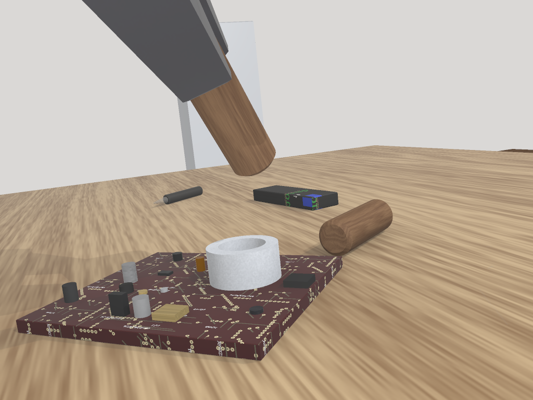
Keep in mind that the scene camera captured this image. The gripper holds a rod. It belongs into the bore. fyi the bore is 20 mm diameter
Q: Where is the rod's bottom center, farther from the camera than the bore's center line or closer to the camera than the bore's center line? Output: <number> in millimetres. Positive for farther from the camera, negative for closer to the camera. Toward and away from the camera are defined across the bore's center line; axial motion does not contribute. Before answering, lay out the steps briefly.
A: Bottom at (256, 163), bore at (241, 244)
Gap along the axis ≈ 33.2 mm
Pushed straight in, it lands at (265, 245)
Its miss has a component of 3.8 px closer to the camera
Scale that way ≈ 0.61 px/mm
Offset = 3.8 / 0.61 = 6.2 mm
Answer: -6.2

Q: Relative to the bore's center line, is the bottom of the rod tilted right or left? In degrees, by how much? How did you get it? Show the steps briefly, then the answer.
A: Bottom at (256, 163)
30 mm back along its center line: (221, 101)
If it were straight, that would be at (248, 86)
The difference has a component of 28.7 px left
At about 2.69 px/mm, that's 28.7 / 2.69 = 10.7 mm
Its rear end leans asin(10.7 / 30) = 21° that way, so its bottom points right
Answer: right, 21 degrees

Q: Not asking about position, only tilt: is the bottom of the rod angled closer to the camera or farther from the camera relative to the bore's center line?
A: farther

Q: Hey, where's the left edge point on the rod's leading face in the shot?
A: (240, 170)

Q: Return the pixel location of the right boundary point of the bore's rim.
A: (265, 241)

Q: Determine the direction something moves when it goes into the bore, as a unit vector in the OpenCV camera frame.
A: [0.10, 0.98, 0.17]
